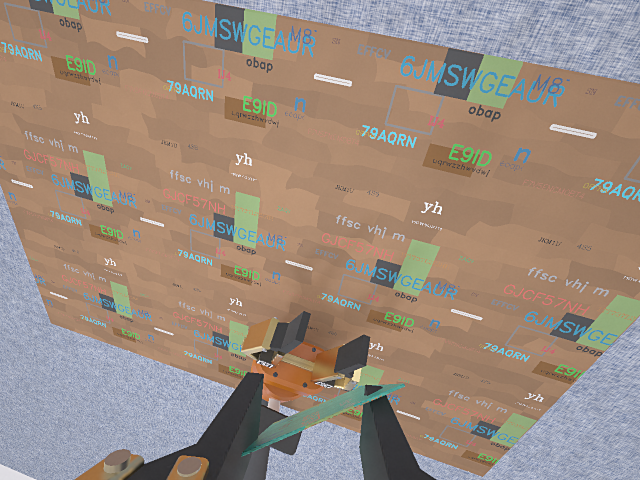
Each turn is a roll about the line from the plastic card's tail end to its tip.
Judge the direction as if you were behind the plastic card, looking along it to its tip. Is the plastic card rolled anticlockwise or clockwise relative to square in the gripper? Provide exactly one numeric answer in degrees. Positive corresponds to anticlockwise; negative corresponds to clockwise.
25.4
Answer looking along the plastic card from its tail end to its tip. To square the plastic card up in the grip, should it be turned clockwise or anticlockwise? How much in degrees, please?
clockwise, 25.4 degrees
